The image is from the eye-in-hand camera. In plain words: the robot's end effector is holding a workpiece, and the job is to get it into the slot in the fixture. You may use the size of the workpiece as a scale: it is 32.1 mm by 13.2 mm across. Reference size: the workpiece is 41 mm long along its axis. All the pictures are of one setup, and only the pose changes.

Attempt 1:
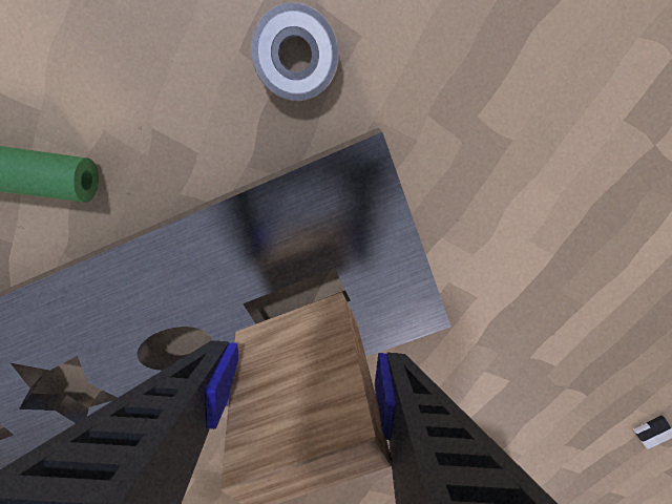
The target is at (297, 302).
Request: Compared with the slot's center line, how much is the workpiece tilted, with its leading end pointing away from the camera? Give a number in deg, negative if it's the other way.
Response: -8
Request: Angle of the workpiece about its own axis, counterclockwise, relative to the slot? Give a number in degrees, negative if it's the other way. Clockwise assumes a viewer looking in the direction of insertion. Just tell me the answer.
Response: -2

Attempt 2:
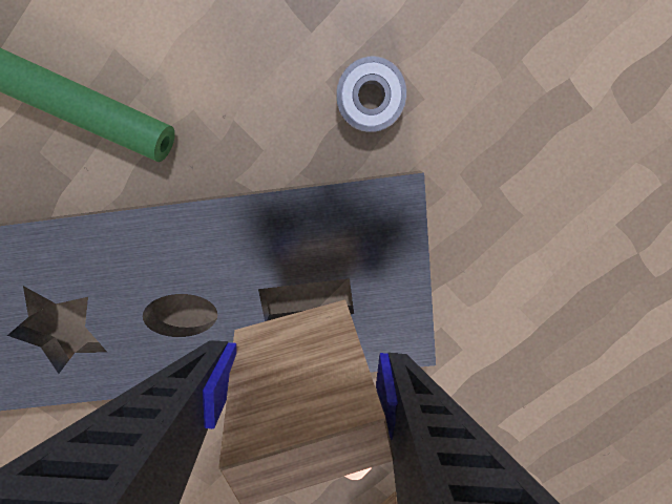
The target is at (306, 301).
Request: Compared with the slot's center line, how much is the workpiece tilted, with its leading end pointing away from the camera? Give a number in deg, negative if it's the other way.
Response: -7
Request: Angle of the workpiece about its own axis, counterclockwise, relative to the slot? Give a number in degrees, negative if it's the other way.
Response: 5

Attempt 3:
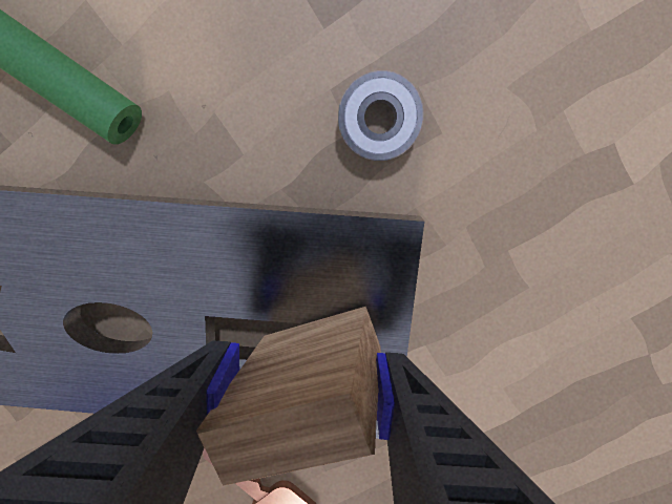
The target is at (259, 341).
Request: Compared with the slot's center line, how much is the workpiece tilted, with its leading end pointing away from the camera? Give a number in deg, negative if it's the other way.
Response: 1
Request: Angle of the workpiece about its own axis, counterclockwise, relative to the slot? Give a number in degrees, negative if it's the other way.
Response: 24

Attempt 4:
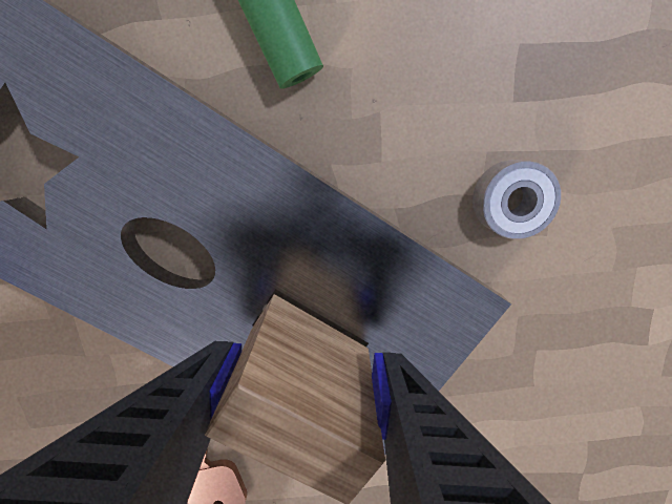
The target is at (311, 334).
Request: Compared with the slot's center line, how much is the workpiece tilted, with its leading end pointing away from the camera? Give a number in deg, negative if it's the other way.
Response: 0
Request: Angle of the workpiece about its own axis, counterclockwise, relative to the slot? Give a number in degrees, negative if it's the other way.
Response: 0

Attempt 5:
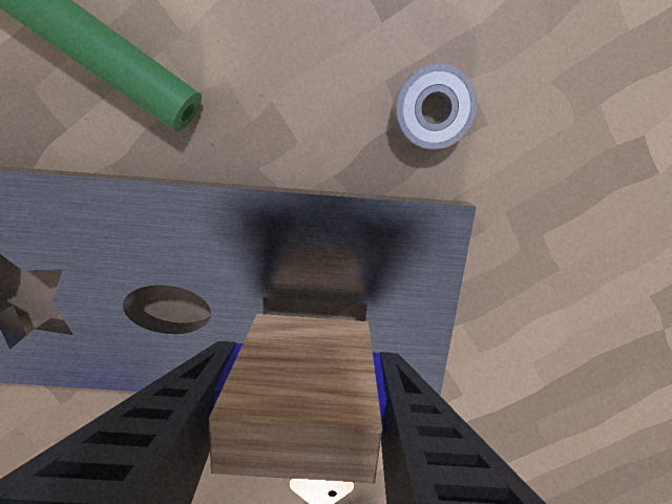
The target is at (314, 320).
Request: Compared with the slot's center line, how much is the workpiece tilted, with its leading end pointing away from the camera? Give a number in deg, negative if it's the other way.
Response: 0
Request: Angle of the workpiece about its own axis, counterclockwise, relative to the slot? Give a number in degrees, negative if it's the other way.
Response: 0

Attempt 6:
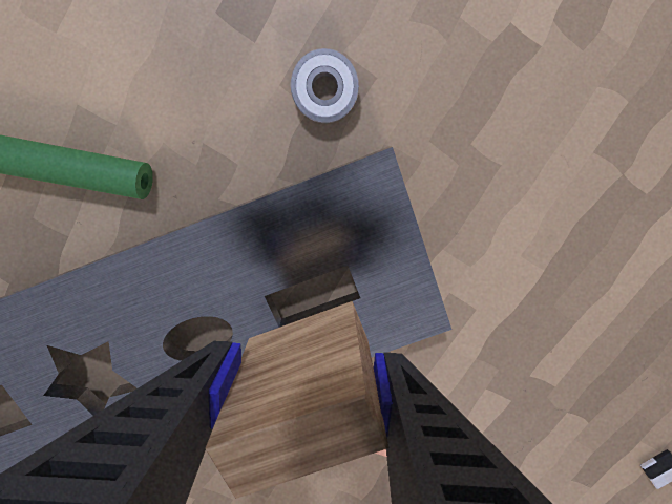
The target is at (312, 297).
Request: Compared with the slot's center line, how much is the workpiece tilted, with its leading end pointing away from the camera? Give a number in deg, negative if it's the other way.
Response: 0
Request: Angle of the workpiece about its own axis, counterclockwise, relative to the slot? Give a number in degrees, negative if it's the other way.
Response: 0

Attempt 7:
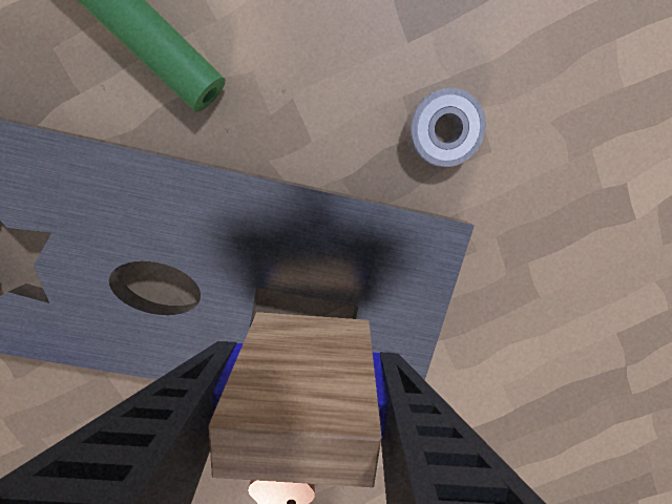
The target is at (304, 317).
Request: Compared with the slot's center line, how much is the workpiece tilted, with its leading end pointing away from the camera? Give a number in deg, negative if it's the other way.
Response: -6
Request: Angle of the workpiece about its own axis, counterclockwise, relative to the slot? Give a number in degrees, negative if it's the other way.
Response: 8

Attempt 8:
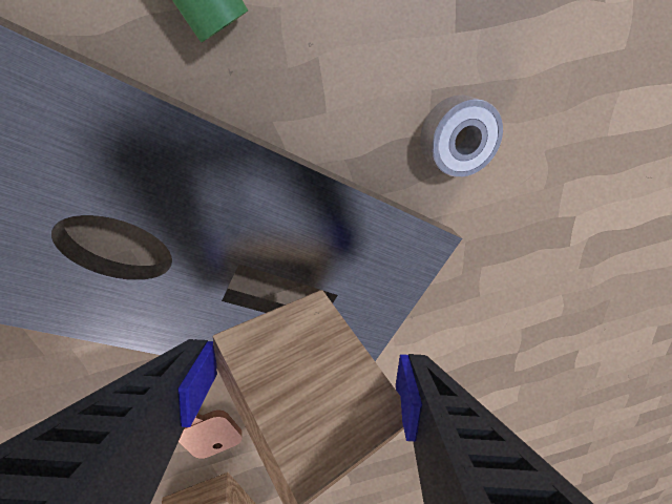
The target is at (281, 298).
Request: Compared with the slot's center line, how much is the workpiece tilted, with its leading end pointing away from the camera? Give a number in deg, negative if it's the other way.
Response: -23
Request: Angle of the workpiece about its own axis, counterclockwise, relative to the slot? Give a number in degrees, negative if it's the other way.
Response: 23
